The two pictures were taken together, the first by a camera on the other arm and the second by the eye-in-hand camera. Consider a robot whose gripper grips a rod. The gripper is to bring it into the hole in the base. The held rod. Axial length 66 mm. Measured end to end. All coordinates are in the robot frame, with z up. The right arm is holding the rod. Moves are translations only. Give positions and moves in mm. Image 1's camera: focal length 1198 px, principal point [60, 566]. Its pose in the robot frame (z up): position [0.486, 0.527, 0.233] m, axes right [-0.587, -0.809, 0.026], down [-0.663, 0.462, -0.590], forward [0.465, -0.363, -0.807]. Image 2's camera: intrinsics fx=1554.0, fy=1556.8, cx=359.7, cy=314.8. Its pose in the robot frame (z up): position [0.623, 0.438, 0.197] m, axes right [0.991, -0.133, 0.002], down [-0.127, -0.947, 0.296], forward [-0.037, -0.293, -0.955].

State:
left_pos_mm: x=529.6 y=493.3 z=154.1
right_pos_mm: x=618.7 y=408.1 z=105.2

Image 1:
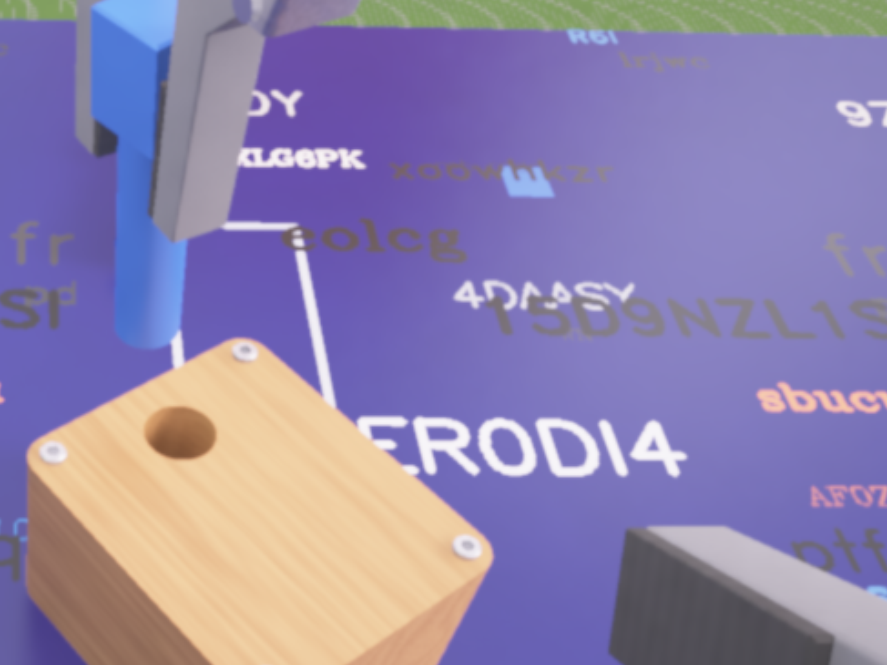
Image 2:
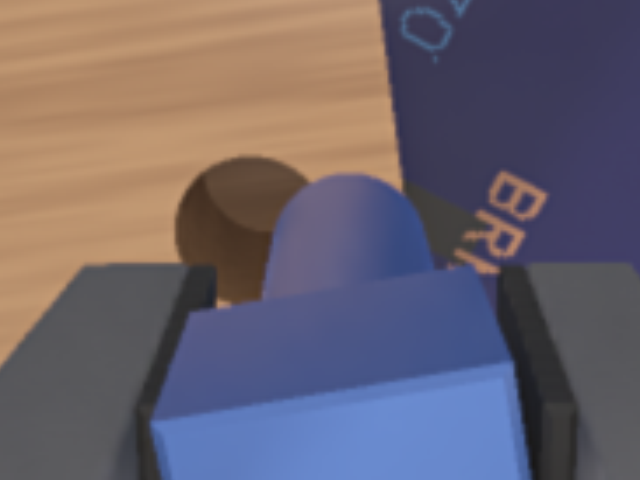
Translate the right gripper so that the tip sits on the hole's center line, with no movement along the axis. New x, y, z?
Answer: x=608.4 y=404.9 z=105.2
